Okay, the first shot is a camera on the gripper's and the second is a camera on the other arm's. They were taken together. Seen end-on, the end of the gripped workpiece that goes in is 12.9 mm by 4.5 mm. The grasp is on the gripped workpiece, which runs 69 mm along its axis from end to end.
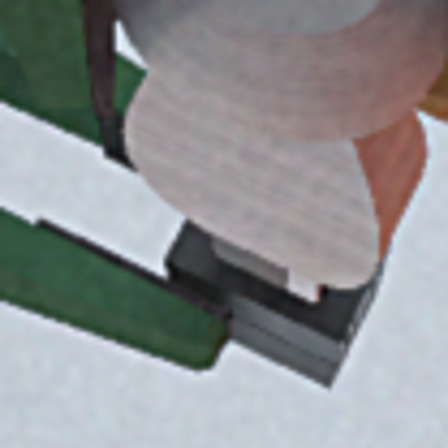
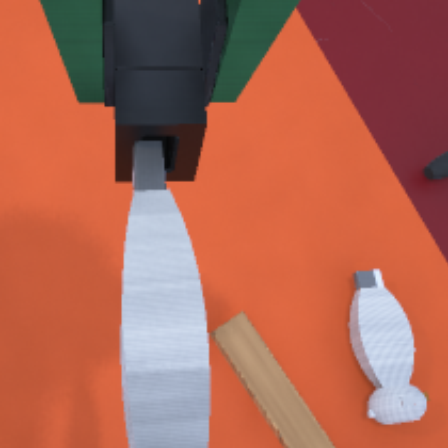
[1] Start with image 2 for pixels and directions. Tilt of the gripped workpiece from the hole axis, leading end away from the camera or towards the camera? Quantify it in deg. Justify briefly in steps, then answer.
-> Leading end at [146, 158]
30 mm back along its center line: [159, 346]
If it were straight, that would be at [152, 348]
The difference has a component of 1.1 px towards the camera
At about 1.39 px/mm, that's 1.1 / 1.39 = 0.8 mm
Its back end leans asin(0.8 / 30) = 2° that way, so its leading end points away from the camera
Answer: Away, 2°
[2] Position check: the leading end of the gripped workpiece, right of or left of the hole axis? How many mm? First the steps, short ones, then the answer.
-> Leading end at [146, 158], hole at [158, 155]
Gap along the axis ≈ 0.4 mm
Pushed straight in, it lands at [146, 155]
Its miss has a component of 11.5 px left
Scale that way ≈ 6.19 px/mm
Offset = 11.5 / 6.19 = 1.9 mm
Answer: Left, 1.9 mm
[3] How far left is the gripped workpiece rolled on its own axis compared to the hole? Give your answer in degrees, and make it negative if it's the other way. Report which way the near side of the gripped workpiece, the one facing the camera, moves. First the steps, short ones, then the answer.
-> Across its leading end, its midline runs from [133, 158] to [159, 157]
Matched to the hole, that would run from [133, 158] to [159, 157]
So it's rolled about 0°
Answer: 0
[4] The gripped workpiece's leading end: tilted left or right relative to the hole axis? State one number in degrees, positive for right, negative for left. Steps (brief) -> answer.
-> Leading end at [146, 158]
30 mm back along its center line: [159, 346]
If it were straight, that would be at [152, 348]
The difference has a component of 7.4 px right
At about 6.96 px/mm, that's 7.4 / 6.96 = 1.1 mm
Its back end leans asin(1.1 / 30) = 2° that way, so its leading end points left
Answer: -2
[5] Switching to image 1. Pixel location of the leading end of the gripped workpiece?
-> [273, 262]
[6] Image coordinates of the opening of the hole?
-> [278, 248]
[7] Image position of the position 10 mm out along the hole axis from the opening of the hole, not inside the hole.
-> [280, 221]
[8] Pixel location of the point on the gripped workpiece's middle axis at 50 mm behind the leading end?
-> [277, 66]
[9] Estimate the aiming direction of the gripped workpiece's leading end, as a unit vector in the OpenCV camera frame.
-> [-0.03, 0.40, 0.92]
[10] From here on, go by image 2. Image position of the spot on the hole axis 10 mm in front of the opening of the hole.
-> [160, 213]
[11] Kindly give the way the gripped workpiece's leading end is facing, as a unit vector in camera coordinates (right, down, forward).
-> [-0.09, -0.87, 0.48]
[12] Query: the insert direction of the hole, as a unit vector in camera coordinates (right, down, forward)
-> [-0.05, -0.89, 0.46]
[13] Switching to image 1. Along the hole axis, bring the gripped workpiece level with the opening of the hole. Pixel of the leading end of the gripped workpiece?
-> [273, 263]
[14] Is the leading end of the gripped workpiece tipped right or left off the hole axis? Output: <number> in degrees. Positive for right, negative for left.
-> 1
